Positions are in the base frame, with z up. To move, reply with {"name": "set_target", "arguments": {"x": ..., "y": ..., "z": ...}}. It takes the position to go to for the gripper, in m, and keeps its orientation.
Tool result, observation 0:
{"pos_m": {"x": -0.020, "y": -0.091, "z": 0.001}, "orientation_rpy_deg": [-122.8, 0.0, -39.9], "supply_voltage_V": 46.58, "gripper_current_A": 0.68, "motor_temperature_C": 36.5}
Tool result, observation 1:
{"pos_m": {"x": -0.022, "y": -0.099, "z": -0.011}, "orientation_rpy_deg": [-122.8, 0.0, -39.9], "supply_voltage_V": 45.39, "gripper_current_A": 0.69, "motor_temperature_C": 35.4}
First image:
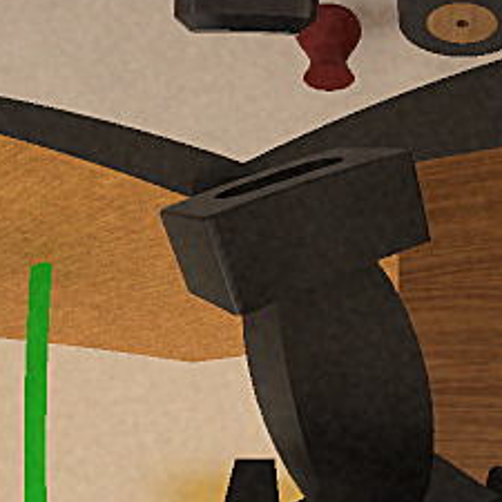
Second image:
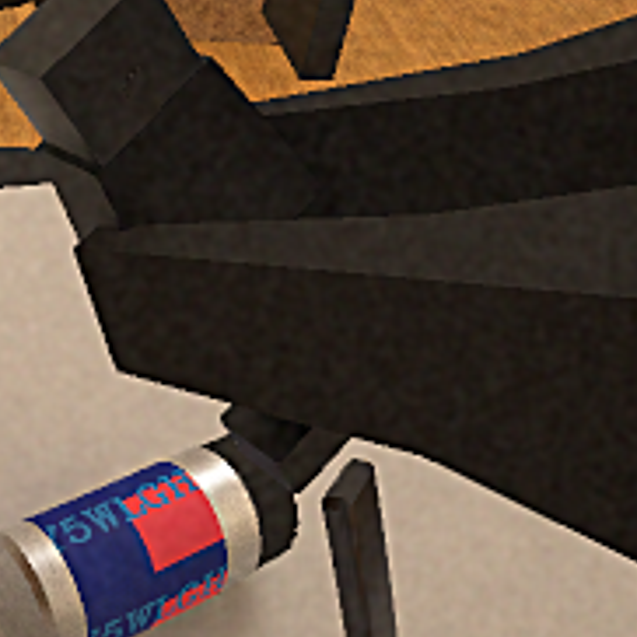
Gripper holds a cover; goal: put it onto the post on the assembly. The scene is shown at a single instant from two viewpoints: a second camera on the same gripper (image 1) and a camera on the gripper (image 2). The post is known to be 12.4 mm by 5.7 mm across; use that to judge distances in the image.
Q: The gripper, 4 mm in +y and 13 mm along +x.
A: {"name": "set_target", "arguments": {"x": -0.009, "y": -0.095, "z": -0.011}}
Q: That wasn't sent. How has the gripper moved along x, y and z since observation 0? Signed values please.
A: {"x": -0.002, "y": -0.008, "z": -0.012}
